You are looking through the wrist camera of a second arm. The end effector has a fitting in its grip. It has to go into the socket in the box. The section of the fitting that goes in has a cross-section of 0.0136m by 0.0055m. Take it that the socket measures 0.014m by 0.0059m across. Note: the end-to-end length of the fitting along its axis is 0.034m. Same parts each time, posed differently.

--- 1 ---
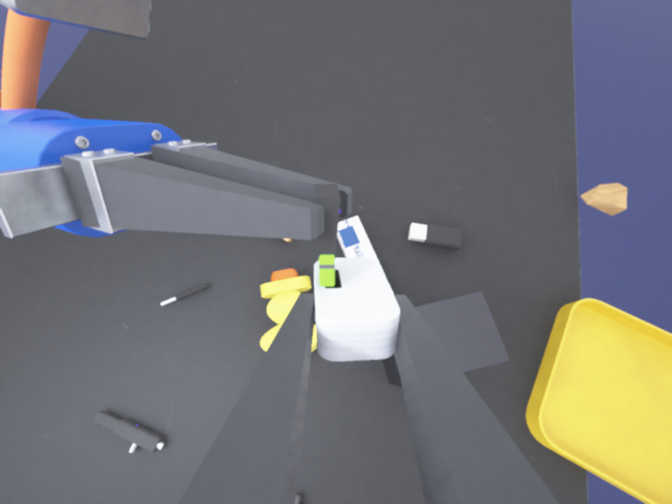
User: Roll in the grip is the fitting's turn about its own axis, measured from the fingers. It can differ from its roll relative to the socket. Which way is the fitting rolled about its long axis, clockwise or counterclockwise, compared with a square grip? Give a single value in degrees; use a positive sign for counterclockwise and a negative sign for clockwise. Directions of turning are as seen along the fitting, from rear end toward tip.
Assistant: 30

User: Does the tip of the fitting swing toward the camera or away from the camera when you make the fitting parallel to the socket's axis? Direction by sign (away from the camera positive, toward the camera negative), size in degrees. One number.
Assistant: 1

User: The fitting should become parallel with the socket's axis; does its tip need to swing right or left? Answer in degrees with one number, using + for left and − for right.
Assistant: 0

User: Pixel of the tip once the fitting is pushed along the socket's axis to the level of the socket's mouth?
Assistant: (326, 280)

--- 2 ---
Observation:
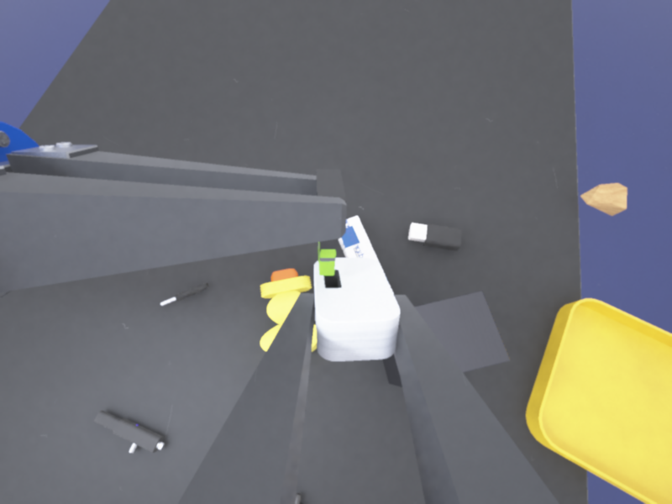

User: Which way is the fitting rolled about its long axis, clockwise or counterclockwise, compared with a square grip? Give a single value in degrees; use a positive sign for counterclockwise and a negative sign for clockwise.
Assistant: 0

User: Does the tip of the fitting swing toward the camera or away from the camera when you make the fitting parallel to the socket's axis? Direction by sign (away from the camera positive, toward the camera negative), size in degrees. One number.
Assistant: -16

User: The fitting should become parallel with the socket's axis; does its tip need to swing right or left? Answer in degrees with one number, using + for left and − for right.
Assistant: -2

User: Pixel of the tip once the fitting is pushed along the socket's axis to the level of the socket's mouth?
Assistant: (325, 279)

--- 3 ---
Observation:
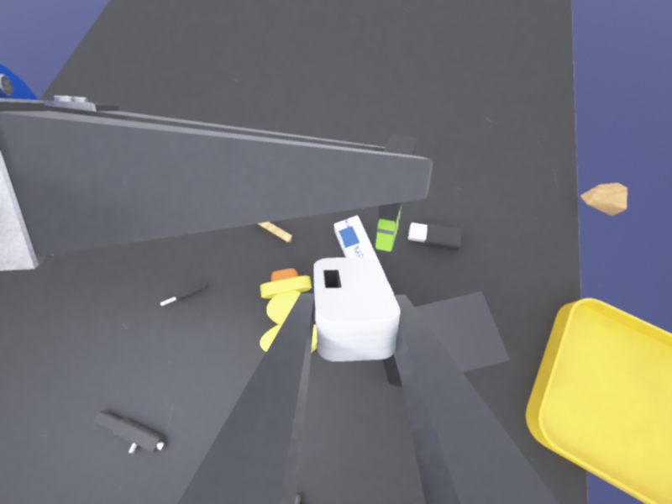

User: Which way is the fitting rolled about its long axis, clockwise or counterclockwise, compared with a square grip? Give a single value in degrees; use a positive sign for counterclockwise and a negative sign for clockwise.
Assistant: -31

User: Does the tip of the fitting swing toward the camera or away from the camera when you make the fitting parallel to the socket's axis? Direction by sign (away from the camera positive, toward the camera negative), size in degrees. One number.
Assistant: -16

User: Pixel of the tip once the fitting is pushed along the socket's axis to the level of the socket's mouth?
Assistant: (383, 281)
